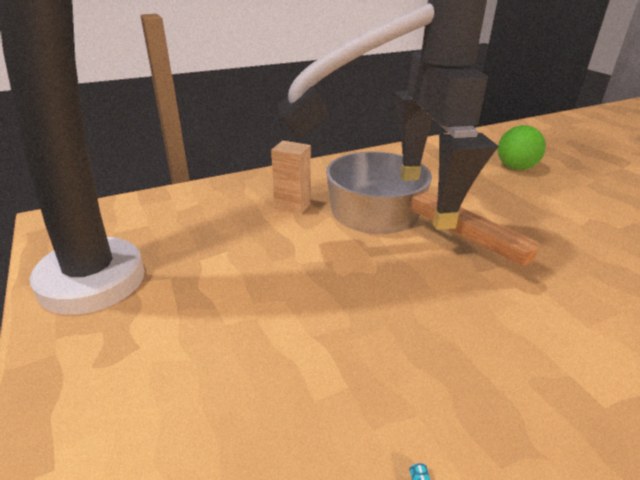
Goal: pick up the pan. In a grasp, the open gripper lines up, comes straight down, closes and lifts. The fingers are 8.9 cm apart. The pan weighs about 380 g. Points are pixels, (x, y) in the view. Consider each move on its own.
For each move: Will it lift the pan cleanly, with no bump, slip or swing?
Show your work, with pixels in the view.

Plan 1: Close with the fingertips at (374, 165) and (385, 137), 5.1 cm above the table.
Way in: clear.
Between the pads: nothing. They close 0.3 cm short of it.
Answer: No

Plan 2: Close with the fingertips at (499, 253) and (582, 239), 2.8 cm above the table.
Way in: a finger hits the pan at (489, 235).
Answer: No
